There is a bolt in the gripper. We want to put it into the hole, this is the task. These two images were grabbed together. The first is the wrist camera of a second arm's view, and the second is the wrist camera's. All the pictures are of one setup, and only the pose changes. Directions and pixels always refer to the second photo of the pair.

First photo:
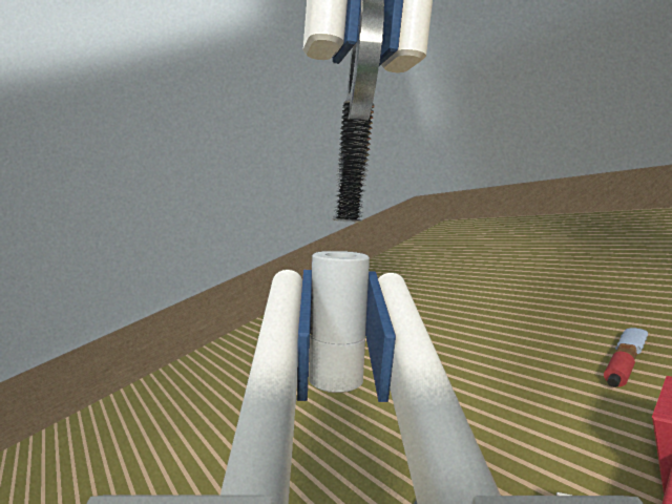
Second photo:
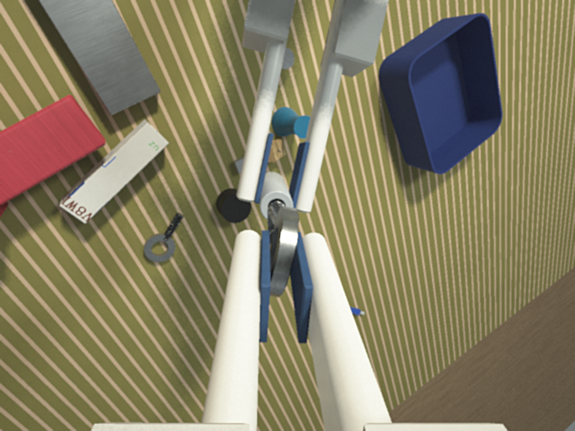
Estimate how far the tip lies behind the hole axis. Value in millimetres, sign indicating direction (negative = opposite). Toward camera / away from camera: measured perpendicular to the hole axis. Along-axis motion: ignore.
-2.1
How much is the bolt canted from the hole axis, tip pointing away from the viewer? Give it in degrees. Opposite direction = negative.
1
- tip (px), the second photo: (276, 209)
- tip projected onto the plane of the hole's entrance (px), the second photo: (275, 202)
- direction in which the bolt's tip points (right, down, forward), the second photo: [-0.06, -0.36, 0.93]
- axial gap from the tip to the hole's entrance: 8.9 mm

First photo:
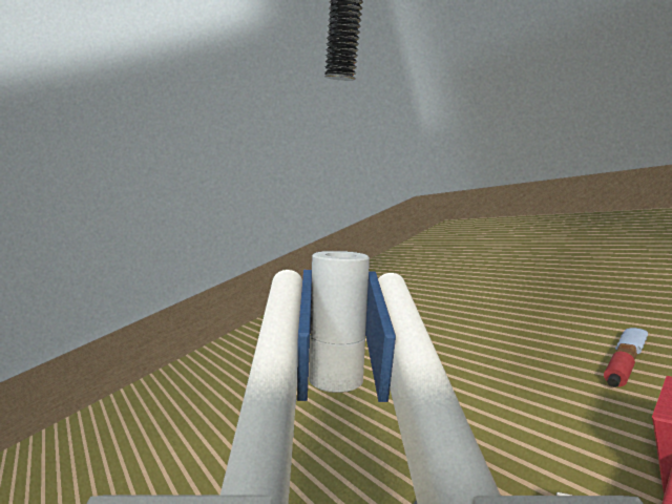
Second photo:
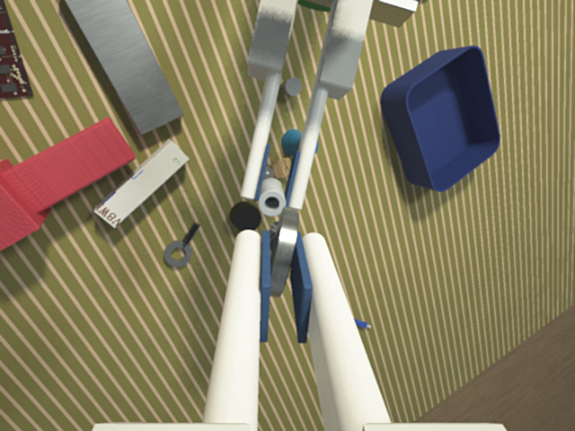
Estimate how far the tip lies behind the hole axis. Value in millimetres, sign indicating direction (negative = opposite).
-0.3
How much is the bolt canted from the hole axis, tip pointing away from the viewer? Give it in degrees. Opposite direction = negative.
9
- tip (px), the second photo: (278, 229)
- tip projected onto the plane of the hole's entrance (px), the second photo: (276, 202)
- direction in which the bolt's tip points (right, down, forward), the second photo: [-0.05, -0.14, 0.99]
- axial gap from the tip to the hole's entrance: 43.5 mm

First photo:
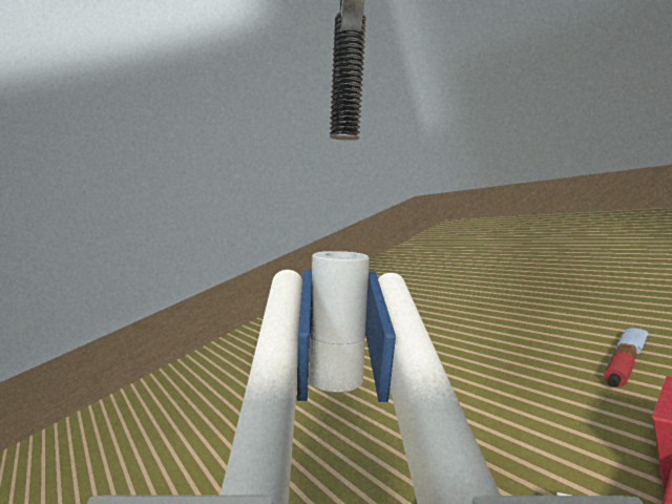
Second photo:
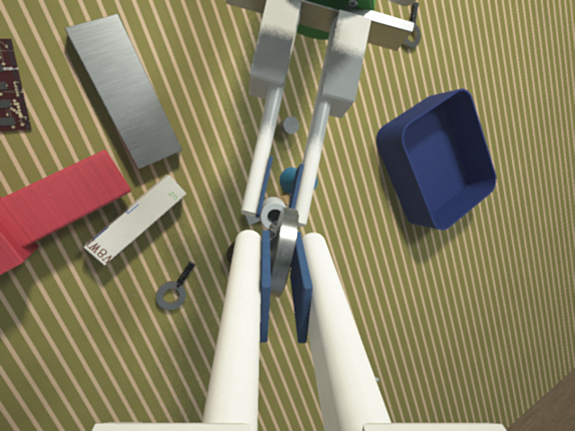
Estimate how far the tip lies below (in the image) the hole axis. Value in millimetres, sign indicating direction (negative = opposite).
1.3
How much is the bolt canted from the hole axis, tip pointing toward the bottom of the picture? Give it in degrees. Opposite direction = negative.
-1
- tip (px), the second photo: (277, 229)
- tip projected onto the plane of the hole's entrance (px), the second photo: (275, 219)
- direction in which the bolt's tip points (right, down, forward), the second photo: [-0.06, -0.14, 0.99]
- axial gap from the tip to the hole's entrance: 29.7 mm

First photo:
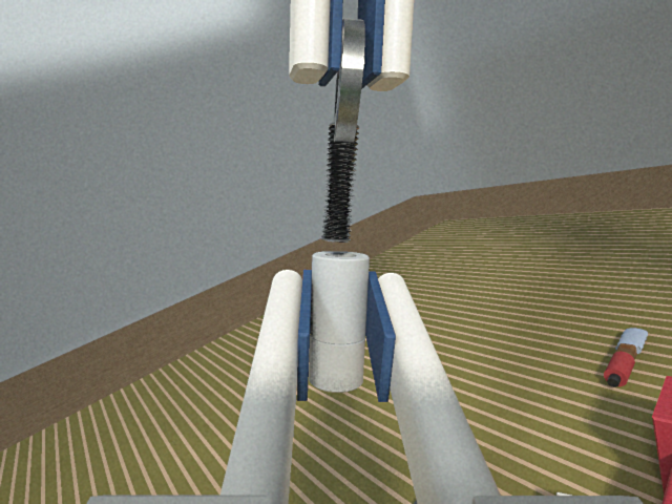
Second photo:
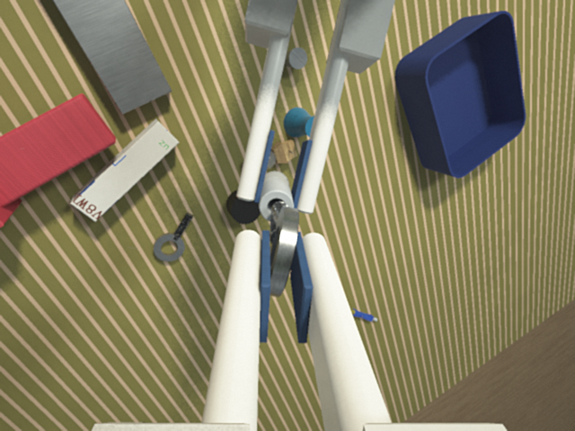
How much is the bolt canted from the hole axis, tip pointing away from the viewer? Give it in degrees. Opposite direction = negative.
0
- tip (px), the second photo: (280, 210)
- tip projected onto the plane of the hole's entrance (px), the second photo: (280, 207)
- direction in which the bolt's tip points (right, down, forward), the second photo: [-0.02, -0.36, 0.93]
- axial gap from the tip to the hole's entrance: 3.8 mm
